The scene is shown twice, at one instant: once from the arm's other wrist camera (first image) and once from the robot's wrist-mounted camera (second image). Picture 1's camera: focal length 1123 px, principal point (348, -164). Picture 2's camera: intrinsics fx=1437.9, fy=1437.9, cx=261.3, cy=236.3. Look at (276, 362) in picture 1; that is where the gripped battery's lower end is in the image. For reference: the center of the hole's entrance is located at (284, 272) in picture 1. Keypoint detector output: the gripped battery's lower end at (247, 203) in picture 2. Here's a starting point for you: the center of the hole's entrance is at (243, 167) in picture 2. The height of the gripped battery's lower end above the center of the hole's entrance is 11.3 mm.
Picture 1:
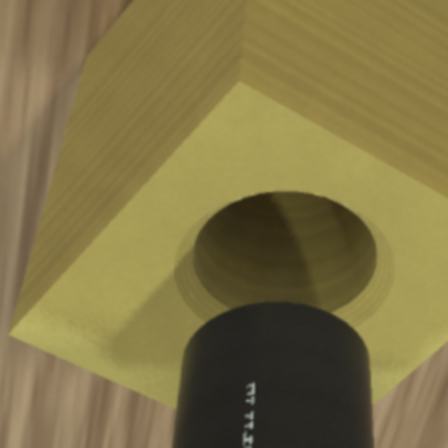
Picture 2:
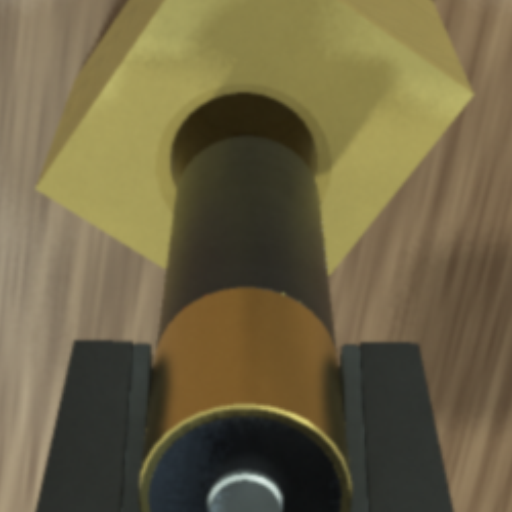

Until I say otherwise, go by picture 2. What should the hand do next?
It's lined up and straight, so slide it straight in.
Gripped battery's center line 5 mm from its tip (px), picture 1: (274, 409)
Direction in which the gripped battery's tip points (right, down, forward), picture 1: [-0.02, -0.47, 0.88]
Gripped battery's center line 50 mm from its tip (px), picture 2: (245, 408)
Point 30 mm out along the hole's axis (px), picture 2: (242, 263)
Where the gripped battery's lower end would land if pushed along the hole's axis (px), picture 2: (247, 170)
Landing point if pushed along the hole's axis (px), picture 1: (279, 269)
